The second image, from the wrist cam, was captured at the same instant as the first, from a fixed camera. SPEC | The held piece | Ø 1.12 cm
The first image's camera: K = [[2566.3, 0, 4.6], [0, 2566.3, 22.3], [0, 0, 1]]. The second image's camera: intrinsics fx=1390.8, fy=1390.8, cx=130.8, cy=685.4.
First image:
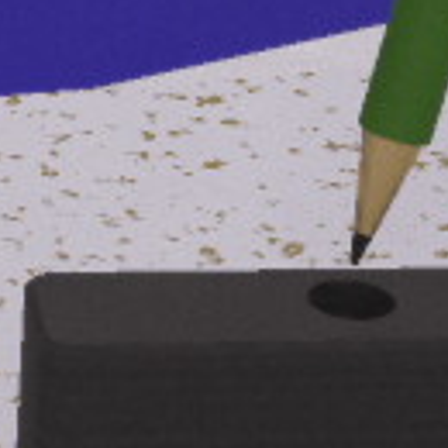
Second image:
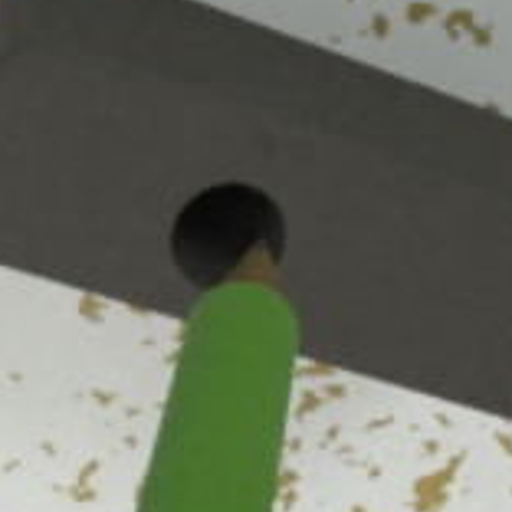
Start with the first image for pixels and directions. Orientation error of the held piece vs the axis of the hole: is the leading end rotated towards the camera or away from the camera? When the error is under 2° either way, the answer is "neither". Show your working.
If it were straight, the held piece would be seen about 65° from end-on
It's seen about 72° from end-on
Its rear end leans 72 - 65 = 7° away from the camera, so its leading end points towards the camera
Answer: towards

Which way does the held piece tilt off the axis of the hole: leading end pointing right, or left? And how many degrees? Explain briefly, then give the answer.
Leading end at (353, 263)
30 mm back along its center line: (410, 77)
If it were straight, that would be at (372, 77)
The difference has a component of 38.1 px right
At about 6.93 px/mm, that's 38.1 / 6.93 = 5.5 mm
Its rear end leans asin(5.5 / 30) = 11° that way, so its leading end points left
Answer: left, 11°

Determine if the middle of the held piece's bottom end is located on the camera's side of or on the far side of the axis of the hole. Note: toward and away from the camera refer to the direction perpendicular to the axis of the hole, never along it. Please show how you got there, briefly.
The first image: leading end at (353, 263), hole at (351, 299)
The second image: leading end at (261, 242), hole at (228, 239)
Let g be the gap along the axis, d the offset away from the first image's camera, and s the offset to the right in the first image
s ≈ -0.1 mm
In the first image it looks 5.3 mm out along the axis: 0.9 g + 0.43 d = 5.3
In the second image it looks 3.5 mm across the axis (right is positive): -0.79 d - 0.62 s = 3.5
Solving: g = 8.0 mm, d = -4.4 mm
Answer: camera's side

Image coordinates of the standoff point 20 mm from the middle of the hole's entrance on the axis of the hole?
(363, 179)

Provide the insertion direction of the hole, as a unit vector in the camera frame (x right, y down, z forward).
[-0.04, 0.94, 0.35]

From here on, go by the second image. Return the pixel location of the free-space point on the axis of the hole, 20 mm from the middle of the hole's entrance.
(249, 324)

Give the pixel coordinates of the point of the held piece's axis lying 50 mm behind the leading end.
(208, 497)

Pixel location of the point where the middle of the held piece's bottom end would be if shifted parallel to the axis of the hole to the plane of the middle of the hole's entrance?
(253, 210)

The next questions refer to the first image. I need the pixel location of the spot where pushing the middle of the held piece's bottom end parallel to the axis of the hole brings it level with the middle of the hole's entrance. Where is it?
(349, 312)

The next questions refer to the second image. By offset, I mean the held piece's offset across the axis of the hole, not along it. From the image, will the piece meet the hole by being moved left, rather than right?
Yes
